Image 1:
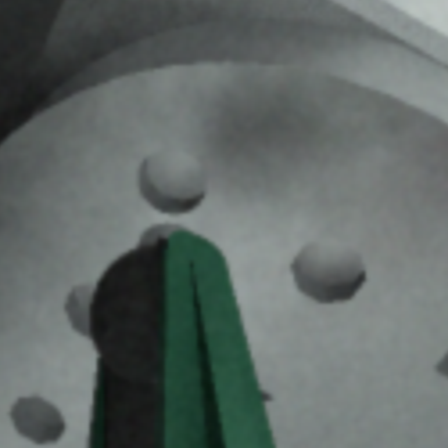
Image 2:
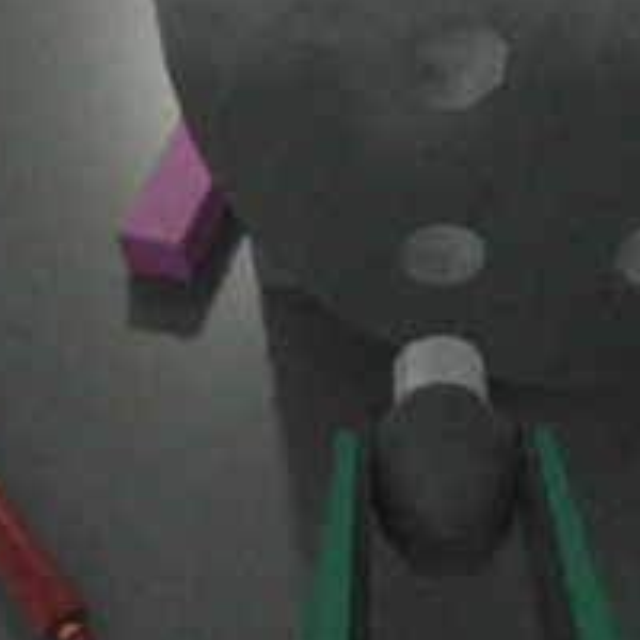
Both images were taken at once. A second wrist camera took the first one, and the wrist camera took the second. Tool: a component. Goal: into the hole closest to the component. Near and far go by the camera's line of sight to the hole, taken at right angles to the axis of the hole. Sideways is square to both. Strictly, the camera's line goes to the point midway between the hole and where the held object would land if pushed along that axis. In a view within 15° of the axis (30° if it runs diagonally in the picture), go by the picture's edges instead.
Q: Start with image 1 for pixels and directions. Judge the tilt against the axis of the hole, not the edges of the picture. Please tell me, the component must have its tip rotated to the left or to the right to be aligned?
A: To the right.
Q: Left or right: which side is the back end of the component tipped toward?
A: Right
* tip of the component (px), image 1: (171, 252)
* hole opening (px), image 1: (171, 182)
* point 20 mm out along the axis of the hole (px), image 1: (146, 225)
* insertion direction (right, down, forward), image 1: [0.31, -0.49, 0.81]
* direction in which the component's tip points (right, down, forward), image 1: [0.24, -0.52, 0.82]
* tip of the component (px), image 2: (438, 364)
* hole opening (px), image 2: (442, 256)
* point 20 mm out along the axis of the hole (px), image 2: (447, 351)
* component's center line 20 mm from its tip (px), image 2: (444, 481)
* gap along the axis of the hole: 27.3 mm
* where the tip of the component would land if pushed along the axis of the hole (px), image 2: (431, 228)
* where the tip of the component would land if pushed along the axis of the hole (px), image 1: (203, 190)
